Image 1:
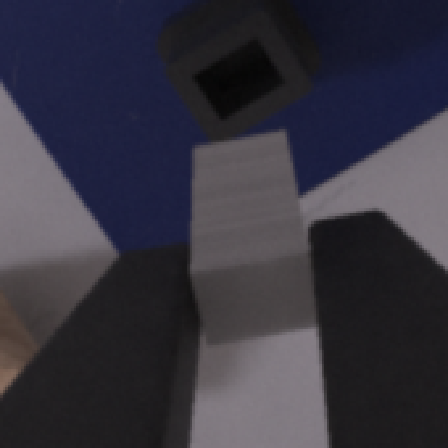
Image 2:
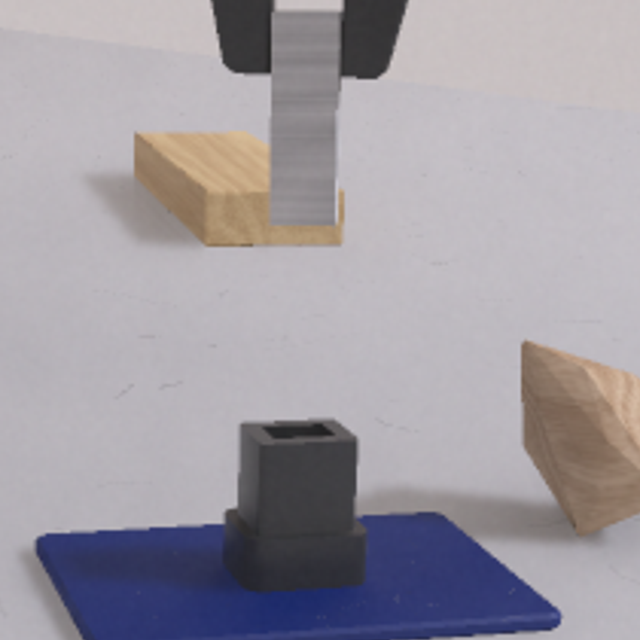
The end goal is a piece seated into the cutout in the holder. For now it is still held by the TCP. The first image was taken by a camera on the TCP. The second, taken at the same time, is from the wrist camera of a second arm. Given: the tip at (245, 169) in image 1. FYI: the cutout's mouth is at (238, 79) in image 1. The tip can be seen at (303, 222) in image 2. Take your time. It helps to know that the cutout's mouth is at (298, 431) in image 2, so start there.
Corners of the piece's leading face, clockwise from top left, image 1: (194, 147), (285, 130), (296, 191), (206, 207)
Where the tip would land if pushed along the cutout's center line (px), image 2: (295, 428)
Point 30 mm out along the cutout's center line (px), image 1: (238, 156)
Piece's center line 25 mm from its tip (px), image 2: (306, 42)
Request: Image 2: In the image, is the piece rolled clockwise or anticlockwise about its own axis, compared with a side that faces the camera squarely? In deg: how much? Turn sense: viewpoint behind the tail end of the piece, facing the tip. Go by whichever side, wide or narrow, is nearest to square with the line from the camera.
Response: Clockwise, 4°
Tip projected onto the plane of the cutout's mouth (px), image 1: (244, 88)
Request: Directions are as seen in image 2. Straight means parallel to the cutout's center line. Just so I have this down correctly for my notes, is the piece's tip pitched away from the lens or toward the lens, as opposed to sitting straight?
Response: Toward
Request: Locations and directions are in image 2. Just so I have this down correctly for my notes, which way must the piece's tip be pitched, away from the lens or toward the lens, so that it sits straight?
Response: Away
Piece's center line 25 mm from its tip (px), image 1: (255, 276)
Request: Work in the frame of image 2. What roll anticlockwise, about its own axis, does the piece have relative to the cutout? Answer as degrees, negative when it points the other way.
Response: -21
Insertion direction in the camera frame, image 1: [0.02, -0.15, 0.99]
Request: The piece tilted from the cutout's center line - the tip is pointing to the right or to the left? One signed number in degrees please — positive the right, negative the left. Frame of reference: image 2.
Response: 1
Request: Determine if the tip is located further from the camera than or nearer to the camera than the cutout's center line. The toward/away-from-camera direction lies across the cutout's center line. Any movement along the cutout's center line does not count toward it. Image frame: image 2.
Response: Further
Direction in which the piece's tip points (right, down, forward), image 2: [0.01, 0.95, 0.30]
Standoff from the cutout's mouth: 31 mm
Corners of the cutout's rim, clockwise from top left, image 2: (260, 426), (322, 423), (336, 436), (274, 439)
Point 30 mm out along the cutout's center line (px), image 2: (306, 228)
